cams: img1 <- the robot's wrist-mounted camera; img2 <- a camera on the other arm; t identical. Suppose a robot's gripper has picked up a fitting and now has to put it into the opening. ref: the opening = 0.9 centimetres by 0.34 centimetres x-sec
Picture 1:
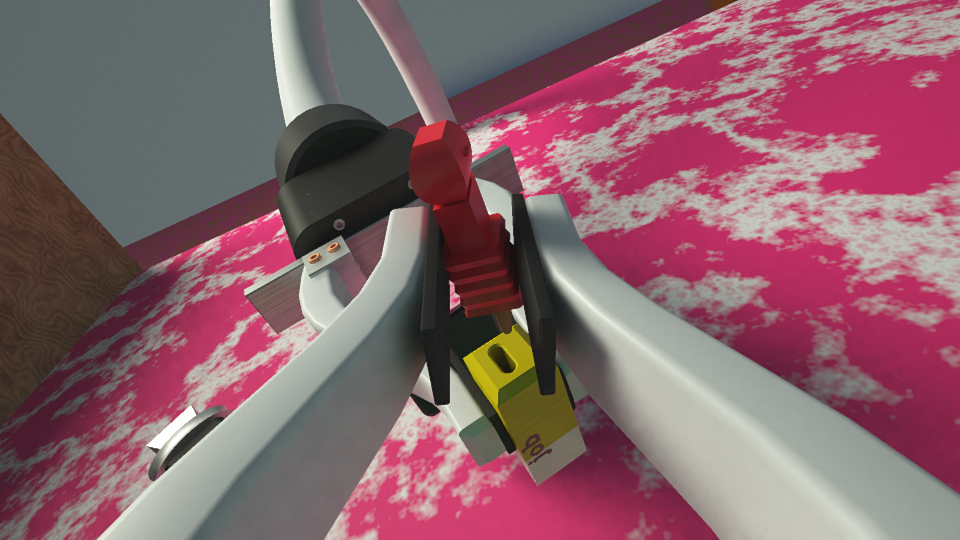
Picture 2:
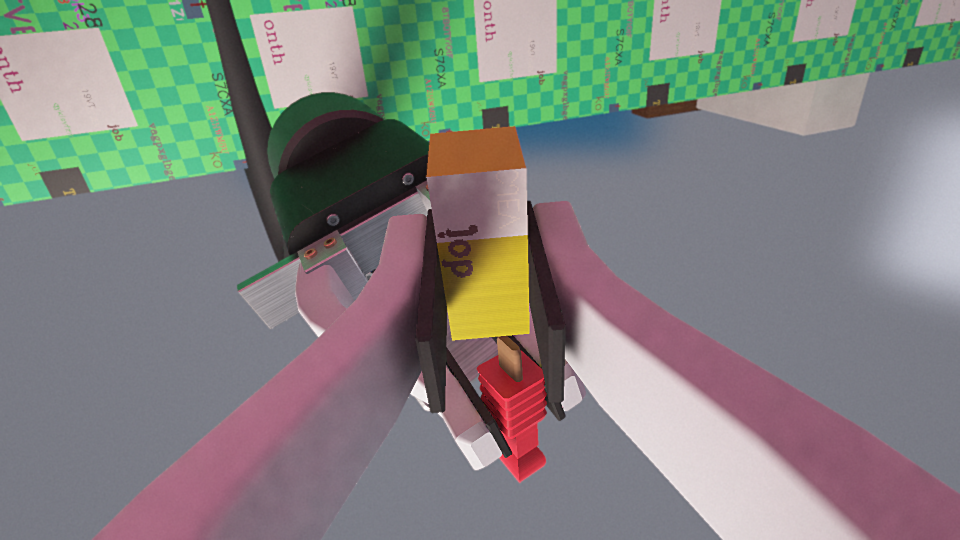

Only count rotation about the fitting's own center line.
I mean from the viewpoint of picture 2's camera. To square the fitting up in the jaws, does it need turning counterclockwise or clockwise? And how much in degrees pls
clockwise, 7°
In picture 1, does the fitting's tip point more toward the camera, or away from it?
away
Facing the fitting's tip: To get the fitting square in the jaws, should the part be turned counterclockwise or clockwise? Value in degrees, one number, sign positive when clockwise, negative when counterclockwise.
7
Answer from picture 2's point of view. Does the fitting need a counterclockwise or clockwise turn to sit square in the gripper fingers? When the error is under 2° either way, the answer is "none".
clockwise
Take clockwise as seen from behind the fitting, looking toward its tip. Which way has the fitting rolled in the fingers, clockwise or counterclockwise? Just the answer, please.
clockwise
